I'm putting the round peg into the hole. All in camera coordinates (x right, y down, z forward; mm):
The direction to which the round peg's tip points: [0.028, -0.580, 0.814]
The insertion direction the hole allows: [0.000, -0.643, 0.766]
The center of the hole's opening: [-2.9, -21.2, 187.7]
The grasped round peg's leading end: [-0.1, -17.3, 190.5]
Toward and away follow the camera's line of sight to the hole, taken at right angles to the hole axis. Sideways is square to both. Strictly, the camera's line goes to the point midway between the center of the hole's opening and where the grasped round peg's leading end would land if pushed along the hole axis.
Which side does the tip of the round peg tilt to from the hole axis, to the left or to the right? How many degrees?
Right, 2°

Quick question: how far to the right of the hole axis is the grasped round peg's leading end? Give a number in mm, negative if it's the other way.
+3

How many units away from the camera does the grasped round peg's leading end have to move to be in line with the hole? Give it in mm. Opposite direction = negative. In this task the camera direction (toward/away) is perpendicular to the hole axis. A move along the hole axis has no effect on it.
-5

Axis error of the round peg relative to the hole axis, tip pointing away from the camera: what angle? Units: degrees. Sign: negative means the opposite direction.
+4
